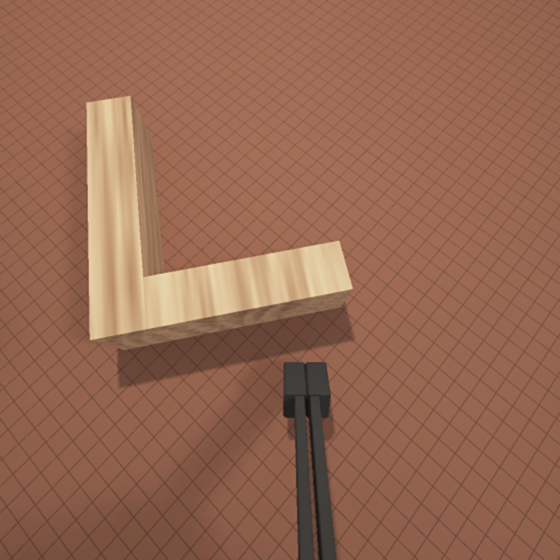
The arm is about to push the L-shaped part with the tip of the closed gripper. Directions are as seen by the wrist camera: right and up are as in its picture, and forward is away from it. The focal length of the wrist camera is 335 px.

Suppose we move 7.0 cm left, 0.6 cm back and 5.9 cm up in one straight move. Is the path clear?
No.
